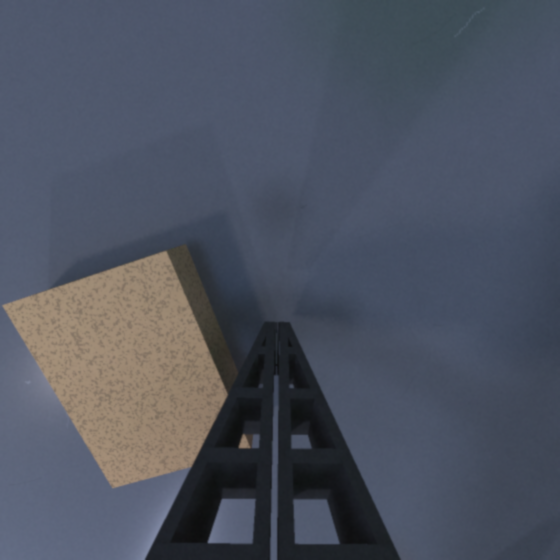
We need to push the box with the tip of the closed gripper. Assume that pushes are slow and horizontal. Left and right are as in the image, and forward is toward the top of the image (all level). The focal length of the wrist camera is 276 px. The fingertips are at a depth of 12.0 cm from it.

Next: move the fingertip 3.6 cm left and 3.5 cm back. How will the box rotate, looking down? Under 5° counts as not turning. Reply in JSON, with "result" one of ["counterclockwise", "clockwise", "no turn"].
{"result": "clockwise"}
